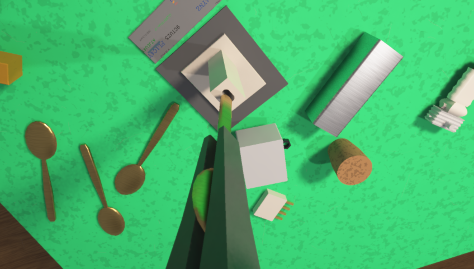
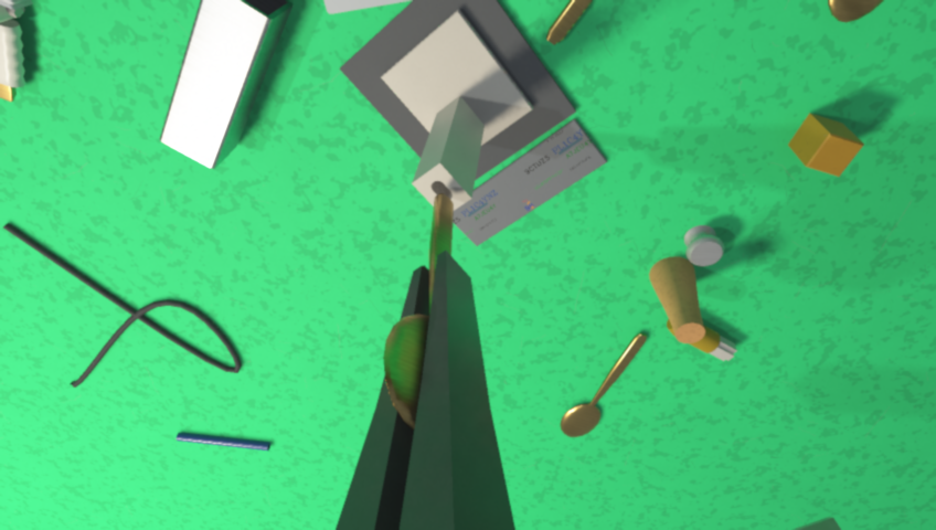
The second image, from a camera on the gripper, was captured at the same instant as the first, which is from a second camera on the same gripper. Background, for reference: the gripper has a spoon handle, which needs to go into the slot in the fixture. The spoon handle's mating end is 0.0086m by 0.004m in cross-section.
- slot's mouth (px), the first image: [228, 95]
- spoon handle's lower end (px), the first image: [226, 96]
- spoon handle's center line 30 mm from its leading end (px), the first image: [225, 119]
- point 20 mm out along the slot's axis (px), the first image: [230, 107]
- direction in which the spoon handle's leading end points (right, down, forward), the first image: [0.00, -0.55, 0.84]
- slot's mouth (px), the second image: [441, 191]
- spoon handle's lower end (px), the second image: [444, 197]
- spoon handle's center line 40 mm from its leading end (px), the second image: [440, 249]
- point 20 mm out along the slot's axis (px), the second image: [434, 217]
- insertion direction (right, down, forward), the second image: [0.10, -0.60, 0.79]
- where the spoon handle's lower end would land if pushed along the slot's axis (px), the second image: [445, 192]
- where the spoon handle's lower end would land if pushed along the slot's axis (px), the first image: [225, 94]

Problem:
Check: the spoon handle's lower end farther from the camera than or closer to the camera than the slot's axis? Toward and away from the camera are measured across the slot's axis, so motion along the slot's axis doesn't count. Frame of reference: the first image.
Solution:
closer

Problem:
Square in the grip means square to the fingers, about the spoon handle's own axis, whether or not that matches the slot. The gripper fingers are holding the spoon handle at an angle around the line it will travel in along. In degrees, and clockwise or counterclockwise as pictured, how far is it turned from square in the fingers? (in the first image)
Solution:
16 degrees, counterclockwise

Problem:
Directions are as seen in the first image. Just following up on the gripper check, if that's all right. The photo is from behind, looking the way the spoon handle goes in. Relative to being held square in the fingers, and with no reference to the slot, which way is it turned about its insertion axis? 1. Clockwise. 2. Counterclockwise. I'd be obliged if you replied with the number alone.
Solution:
2

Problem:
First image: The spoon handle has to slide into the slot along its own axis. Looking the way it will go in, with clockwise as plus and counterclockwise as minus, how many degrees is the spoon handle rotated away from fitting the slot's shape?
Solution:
-13°

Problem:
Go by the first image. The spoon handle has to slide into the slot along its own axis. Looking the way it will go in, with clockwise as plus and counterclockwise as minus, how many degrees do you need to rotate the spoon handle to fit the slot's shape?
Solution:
+13°

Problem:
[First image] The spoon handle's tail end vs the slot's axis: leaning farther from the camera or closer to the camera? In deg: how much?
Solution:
farther, 3 degrees

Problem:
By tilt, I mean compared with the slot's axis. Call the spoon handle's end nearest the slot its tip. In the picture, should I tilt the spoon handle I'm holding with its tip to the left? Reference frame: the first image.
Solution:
Yes

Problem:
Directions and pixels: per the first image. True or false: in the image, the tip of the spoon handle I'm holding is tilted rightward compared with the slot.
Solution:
True
